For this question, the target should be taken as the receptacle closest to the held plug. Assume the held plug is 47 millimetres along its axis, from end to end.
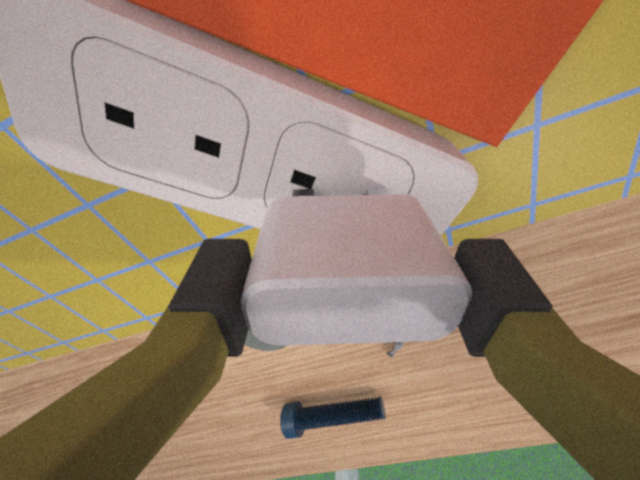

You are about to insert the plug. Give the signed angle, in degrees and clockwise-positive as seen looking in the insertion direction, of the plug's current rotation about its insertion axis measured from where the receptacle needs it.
-21.3°
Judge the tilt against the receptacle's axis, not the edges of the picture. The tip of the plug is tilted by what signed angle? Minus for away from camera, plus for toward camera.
-2.6°
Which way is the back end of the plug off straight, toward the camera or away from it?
Toward the camera, by 2.6°.
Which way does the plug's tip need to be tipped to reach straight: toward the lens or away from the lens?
Toward the lens, by 2.6°.
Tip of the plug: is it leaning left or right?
Left.
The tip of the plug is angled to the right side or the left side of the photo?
It is angled to the left side.
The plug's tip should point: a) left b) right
b
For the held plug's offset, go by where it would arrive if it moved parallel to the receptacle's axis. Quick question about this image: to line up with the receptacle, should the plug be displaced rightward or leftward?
It should be displaced leftward.
